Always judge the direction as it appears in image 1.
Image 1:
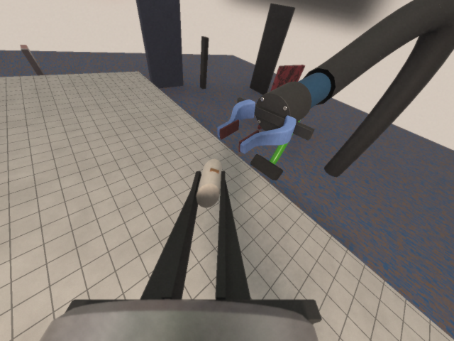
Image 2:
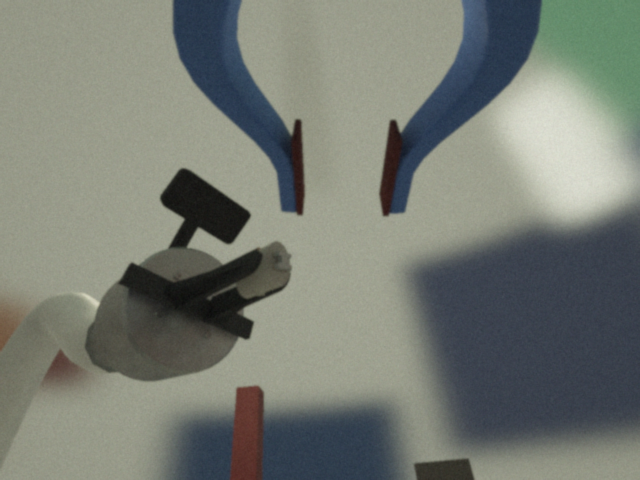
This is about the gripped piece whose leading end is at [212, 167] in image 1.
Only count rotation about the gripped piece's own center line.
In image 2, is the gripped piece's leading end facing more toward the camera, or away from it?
Toward

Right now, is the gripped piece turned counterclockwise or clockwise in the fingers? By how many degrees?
19 deg clockwise

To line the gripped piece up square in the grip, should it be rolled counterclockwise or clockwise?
Counterclockwise
